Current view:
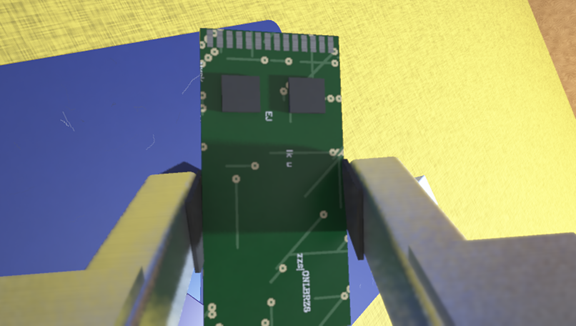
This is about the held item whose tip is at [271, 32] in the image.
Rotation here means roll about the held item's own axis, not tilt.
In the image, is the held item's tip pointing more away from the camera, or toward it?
away

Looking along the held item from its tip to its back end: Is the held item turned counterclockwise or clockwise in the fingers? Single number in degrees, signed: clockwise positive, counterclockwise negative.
-14

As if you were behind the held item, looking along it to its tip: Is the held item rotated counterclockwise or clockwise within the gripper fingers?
clockwise

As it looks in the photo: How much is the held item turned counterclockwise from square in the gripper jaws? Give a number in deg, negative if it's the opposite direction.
-14

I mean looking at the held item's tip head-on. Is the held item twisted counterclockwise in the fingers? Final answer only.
yes
